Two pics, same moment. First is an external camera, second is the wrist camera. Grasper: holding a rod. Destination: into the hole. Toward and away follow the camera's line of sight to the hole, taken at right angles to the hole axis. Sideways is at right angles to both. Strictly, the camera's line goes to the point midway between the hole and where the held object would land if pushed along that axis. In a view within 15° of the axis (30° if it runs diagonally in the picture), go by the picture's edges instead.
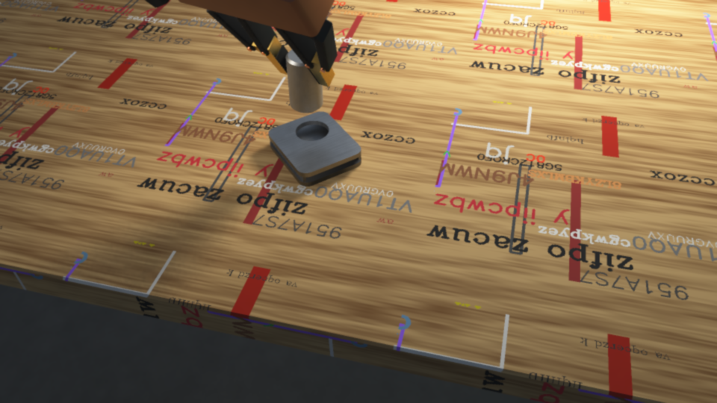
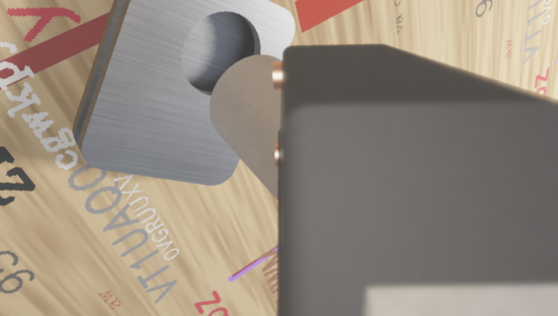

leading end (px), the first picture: (306, 104)
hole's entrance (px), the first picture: (312, 130)
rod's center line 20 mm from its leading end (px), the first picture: (305, 86)
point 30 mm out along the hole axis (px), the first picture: (309, 104)
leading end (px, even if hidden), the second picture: (251, 98)
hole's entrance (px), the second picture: (222, 55)
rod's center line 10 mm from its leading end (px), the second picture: (266, 112)
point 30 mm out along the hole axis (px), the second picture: (262, 82)
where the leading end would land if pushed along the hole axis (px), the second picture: (205, 63)
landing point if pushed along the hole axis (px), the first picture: (309, 135)
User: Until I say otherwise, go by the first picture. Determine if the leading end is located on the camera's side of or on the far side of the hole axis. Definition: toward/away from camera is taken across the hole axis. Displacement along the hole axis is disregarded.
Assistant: camera's side
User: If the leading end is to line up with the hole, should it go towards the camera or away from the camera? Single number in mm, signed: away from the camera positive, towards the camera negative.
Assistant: 7
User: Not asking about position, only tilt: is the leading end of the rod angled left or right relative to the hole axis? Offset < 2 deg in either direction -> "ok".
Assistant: ok
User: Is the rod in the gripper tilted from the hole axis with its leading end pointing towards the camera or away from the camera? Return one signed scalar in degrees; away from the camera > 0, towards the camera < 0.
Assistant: 2.3
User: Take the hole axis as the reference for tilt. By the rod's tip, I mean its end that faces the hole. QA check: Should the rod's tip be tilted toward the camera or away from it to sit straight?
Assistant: The tip should be tilted 2.3° toward the camera.
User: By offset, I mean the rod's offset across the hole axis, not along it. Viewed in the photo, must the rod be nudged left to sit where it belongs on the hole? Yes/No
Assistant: No
